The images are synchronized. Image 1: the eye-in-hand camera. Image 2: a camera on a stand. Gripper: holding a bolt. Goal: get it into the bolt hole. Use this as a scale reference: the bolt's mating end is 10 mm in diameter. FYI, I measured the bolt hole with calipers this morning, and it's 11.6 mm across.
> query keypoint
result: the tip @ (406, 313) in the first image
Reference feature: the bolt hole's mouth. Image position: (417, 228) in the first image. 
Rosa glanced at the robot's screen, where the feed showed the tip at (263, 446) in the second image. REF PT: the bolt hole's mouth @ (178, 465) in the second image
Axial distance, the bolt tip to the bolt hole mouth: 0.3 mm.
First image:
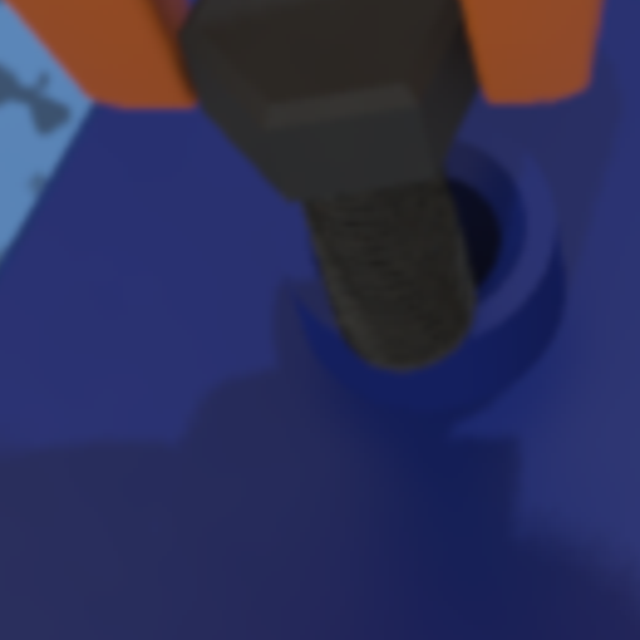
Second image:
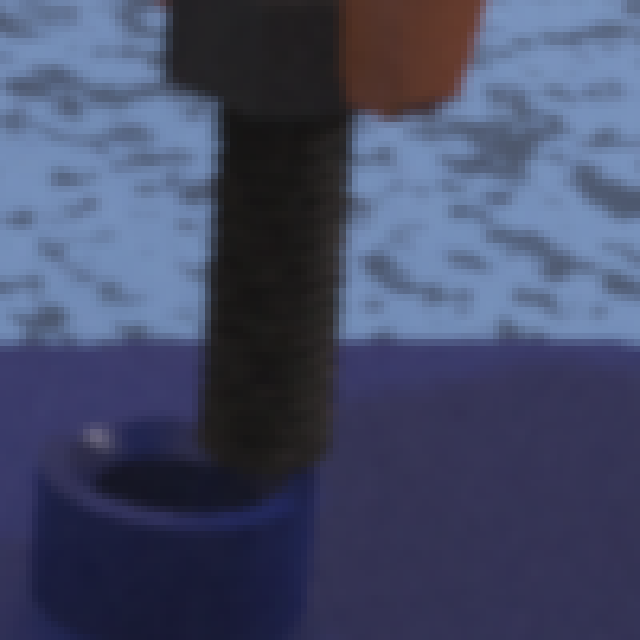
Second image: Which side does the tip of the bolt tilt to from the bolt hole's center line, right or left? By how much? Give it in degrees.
Right, 1°
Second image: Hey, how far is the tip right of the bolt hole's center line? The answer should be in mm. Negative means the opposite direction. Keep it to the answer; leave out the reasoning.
6
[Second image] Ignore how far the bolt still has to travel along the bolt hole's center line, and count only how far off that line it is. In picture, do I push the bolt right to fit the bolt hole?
No
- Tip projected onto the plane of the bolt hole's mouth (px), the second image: (263, 450)
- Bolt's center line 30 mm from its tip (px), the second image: (290, 44)
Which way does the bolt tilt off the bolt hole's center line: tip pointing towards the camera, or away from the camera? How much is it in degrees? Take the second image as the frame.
Away, 2°
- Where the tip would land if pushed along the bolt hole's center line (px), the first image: (407, 315)
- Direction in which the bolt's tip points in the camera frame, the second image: [-0.06, 0.97, 0.25]
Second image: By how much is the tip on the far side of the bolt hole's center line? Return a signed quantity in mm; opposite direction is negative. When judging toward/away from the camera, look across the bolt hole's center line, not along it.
4
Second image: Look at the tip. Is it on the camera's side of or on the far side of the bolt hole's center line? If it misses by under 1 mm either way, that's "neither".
Far side
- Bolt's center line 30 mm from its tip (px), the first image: (341, 64)
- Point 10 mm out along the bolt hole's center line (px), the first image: (399, 155)
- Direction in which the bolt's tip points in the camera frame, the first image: [0.00, 0.49, 0.87]
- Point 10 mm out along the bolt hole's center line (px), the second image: (190, 331)
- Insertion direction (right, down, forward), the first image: [-0.01, 0.45, 0.89]
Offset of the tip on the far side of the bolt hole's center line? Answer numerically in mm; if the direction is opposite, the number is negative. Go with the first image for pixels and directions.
-7
